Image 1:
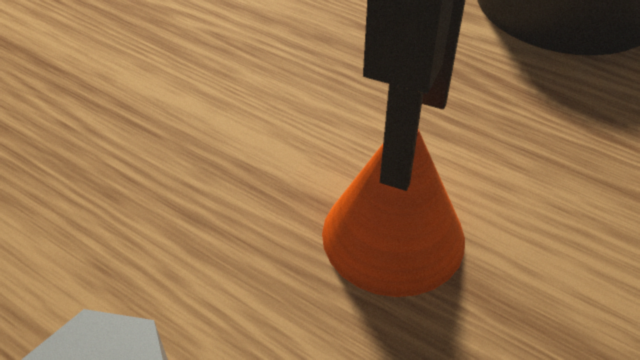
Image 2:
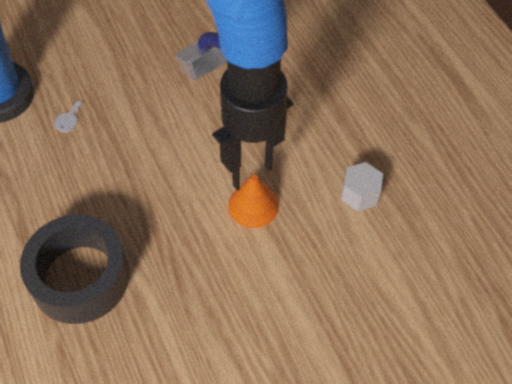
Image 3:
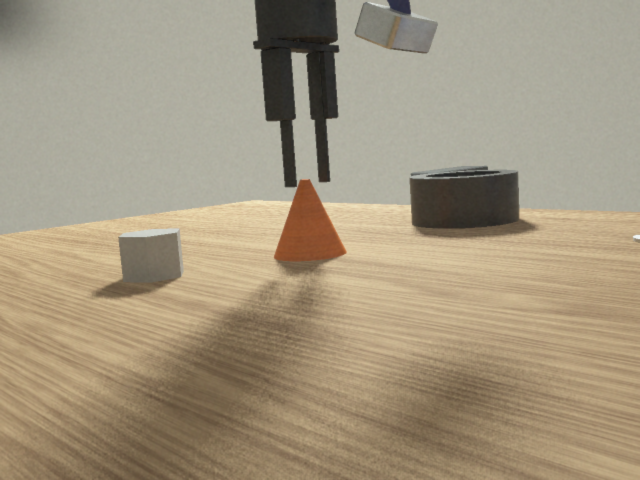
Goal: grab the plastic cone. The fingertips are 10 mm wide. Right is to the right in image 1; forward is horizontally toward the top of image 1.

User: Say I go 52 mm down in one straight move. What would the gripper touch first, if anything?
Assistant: The plastic cone
